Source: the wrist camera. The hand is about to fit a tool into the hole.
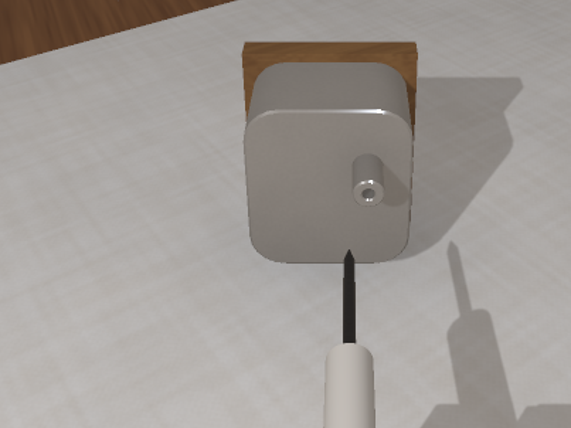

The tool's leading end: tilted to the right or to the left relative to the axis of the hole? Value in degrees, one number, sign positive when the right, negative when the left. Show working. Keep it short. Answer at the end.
Leading end at (349,249)
30 mm back along its center line: (349,358)
If it were straight, that would be at (349,363)
The difference has a component of 0.1 px to the right
At about 5.62 px/mm, that's 0.1 / 5.62 = 0.0 mm
Its tail end leans asin(0.0 / 30) = 0° that way
Answer: 0

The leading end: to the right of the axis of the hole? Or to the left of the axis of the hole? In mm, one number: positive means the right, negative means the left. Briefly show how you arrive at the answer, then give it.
Leading end at (349,249), hole at (368,194)
Gap along the axis ≈ 17.3 mm
Pushed straight in, it lands at (349,199)
Its miss has a component of 19.7 px to the left
Scale that way ≈ 4.35 px/mm
Offset = 19.7 / 4.35 = 4.5 mm
Answer: -4.5

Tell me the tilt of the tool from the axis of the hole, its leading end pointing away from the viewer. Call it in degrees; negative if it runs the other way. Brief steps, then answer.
Leading end at (349,249)
30 mm back along its center line: (349,358)
If it were straight, that would be at (349,363)
The difference has a component of 4.4 px toward the viewer
At about 4.05 px/mm, that's 4.4 / 4.05 = 1.1 mm
Its tail end leans asin(1.1 / 30) = 2° that way, so its leading end points away from the viewer
Answer: 2
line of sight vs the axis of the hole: 37°
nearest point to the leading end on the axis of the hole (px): (370,245)
